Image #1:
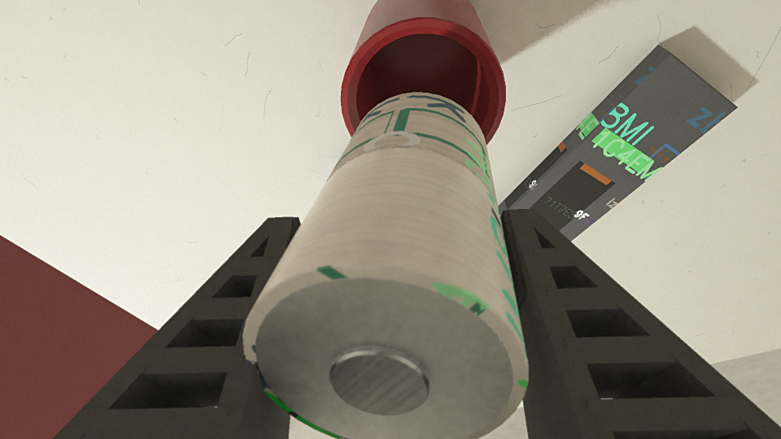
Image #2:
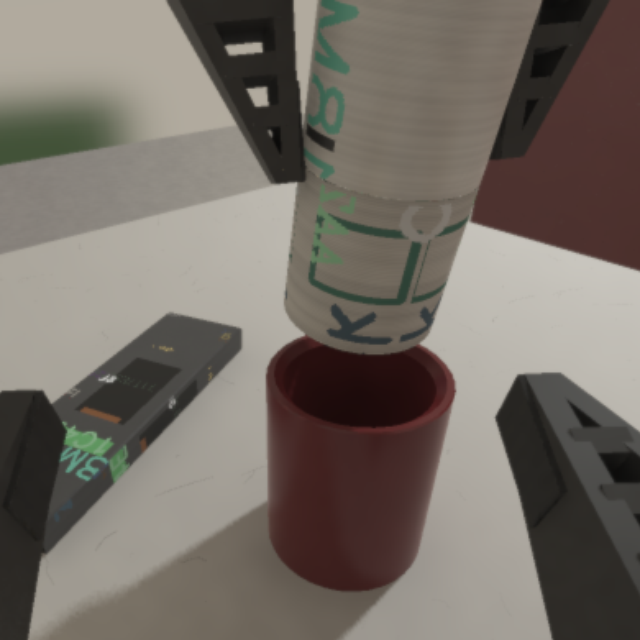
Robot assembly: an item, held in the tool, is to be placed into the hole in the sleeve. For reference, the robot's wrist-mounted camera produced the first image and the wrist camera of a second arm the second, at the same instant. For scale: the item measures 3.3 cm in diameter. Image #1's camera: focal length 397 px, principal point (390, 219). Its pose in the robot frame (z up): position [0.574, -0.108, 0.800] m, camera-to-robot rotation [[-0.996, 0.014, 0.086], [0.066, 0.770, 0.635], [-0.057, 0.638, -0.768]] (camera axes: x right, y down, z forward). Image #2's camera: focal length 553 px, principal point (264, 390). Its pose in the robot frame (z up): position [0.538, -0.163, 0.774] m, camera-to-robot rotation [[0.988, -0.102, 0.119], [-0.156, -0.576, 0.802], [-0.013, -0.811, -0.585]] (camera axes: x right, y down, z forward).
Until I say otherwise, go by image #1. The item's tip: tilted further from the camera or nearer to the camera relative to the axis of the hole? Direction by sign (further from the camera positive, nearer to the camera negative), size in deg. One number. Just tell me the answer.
7

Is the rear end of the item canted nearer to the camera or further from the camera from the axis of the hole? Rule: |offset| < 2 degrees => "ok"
nearer

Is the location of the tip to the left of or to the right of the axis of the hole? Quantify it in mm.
1.0 mm left

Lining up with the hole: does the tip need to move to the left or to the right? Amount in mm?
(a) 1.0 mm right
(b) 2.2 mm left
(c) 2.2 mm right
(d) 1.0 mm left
a

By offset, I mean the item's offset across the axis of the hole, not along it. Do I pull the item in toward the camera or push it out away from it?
Pull it in toward the camera, 8.6 mm.

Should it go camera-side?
Yes.

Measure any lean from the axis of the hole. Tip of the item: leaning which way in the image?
Right

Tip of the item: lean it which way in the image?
Left
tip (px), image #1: (417, 160)
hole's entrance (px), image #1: (422, 107)
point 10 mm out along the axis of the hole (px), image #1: (422, 125)
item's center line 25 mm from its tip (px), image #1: (408, 214)
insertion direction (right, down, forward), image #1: [0.06, -0.64, 0.77]
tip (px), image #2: (357, 309)
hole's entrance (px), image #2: (359, 373)
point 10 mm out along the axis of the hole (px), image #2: (363, 334)
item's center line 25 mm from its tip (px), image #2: (381, 200)
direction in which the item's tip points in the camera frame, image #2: [-0.07, 0.74, 0.67]
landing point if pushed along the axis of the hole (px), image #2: (353, 352)
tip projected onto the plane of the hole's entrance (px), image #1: (418, 137)

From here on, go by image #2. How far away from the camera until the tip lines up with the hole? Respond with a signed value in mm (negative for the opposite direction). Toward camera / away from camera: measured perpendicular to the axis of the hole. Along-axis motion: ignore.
-8.4

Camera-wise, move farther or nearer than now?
Nearer
